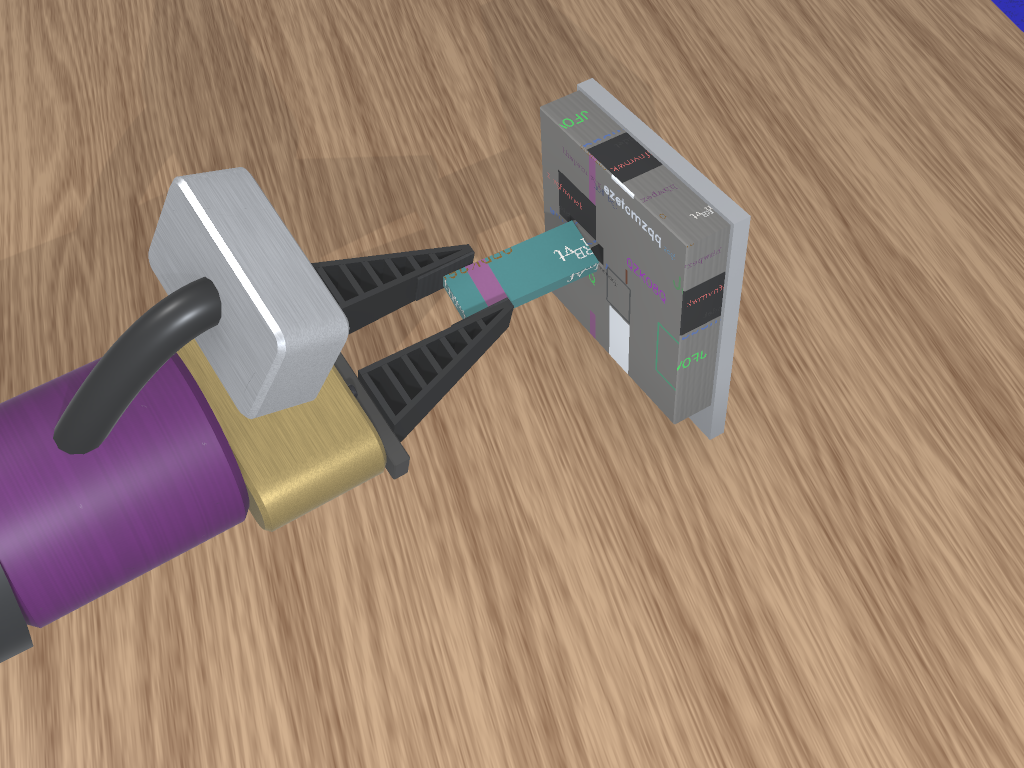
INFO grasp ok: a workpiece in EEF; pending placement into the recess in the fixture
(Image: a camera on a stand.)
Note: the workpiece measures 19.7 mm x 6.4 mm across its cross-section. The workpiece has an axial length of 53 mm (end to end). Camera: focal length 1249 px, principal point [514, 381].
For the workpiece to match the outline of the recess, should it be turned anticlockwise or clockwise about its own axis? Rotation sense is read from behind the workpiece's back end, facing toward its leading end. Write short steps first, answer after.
Across its leading end, its midline runs from [571, 224] to [598, 266]
Matched to the recess, that would run from [571, 229] to [598, 261]
So it's rolled about 16° clockwise
Answer: anticlockwise

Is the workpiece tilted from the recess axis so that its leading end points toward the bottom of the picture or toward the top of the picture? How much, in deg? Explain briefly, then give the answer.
Leading end at [584, 245]
50 mm back along its center line: [462, 299]
If it were straight, that would be at [466, 301]
The difference has a component of 3.1 px toward the top of the picture
At about 2.84 px/mm, that's 3.1 / 2.84 = 1.1 mm
Its back end leans asin(1.1 / 50) = 1° that way, so its leading end points toward the bottom of the picture
Answer: down, 1 deg

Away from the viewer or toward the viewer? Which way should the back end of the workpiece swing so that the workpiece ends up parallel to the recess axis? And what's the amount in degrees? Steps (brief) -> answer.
Leading end at [584, 245]
50 mm back along its center line: [462, 299]
If it were straight, that would be at [466, 301]
The difference has a component of 2.9 px away from the viewer
At about 0.86 px/mm, that's 2.9 / 0.86 = 3.4 mm
Its back end leans asin(3.4 / 50) = 4° that way, so its leading end points toward the viewer
Answer: toward, 4 deg

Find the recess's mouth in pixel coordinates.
[585, 240]

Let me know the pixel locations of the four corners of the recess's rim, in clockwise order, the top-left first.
[568, 214], [602, 248], [602, 266], [568, 232]

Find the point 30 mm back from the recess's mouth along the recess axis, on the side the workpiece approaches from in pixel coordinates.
[515, 273]

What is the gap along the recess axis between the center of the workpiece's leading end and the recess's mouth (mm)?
1.7 mm

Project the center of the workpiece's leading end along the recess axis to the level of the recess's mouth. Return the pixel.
[588, 243]
